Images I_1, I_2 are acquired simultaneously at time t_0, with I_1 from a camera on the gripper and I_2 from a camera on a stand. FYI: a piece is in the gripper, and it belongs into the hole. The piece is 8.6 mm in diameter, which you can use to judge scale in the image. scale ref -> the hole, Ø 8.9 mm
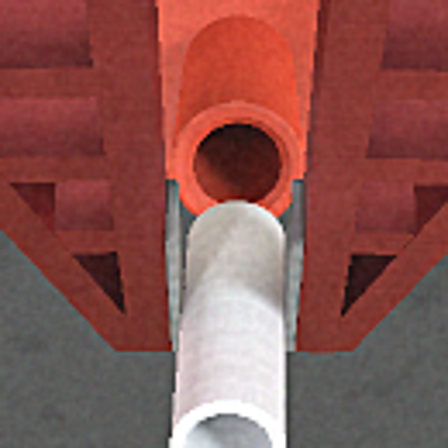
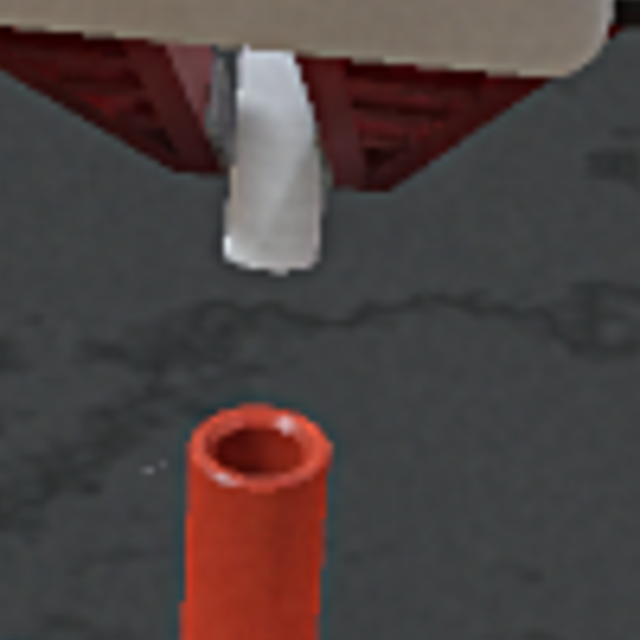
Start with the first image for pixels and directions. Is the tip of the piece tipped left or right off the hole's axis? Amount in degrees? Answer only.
1 deg right
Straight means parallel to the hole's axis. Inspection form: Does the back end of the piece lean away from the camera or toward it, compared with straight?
The back end leans 12° away from the camera.
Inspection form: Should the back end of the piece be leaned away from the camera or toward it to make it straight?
The back end should be leaned 12° toward the camera.
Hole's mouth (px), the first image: [237, 167]
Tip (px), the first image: [236, 242]
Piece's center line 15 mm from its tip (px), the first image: [232, 338]
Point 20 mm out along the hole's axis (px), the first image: [236, 233]
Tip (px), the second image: [270, 253]
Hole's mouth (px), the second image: [259, 444]
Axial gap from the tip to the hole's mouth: 20 mm
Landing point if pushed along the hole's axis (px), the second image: [261, 439]
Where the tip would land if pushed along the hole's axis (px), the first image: [236, 175]
